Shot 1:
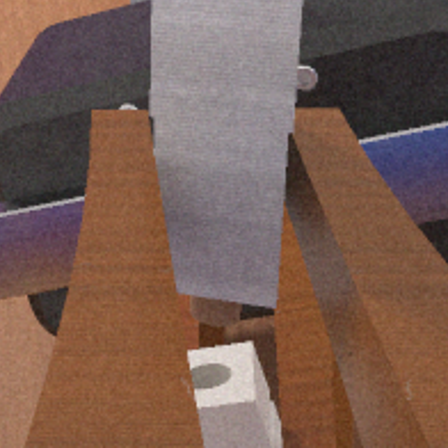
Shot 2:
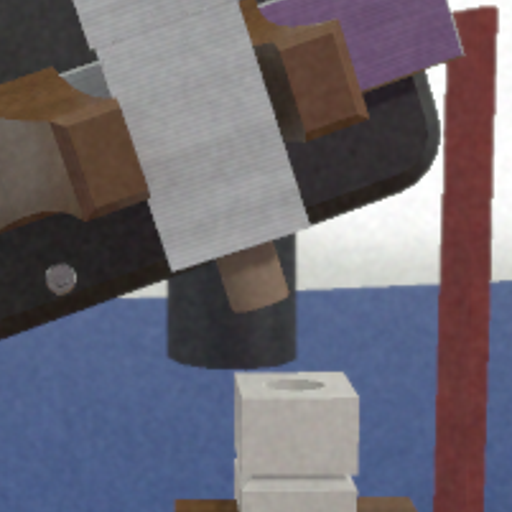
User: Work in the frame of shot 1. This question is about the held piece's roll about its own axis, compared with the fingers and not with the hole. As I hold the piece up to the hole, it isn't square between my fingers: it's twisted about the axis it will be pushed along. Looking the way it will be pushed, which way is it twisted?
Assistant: Clockwise
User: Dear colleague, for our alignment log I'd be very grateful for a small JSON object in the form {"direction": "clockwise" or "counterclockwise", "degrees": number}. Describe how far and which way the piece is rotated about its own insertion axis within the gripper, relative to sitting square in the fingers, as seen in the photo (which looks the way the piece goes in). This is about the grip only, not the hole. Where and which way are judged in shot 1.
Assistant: {"direction": "clockwise", "degrees": 12.8}
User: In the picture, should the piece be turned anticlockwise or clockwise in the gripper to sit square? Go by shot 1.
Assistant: anticlockwise
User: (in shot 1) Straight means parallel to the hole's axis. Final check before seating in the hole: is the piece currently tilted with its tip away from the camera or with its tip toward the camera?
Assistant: It is tilted with its tip 4.6° away from the camera.
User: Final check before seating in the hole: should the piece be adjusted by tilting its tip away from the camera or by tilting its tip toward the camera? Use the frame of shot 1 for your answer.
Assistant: It should be adjusted by tilting its tip 4.6° toward the camera.
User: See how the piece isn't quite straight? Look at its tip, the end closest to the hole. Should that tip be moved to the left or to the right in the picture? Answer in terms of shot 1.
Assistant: Right
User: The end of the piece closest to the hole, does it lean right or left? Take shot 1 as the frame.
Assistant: It leans left.
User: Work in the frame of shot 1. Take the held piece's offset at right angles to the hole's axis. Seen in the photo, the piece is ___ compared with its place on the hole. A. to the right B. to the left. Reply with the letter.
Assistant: A
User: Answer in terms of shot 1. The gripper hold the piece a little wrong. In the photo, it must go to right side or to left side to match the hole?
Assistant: Left side
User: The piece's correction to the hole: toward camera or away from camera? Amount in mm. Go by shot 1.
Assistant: Away from camera, 0.7 mm.
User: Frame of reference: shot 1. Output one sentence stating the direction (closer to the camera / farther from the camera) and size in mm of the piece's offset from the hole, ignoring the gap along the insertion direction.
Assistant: The piece is 0.7 mm closer to the camera.
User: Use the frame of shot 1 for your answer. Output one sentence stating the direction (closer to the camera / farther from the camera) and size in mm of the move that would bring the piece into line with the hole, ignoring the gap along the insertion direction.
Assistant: Move it 0.7 mm farther from the camera.
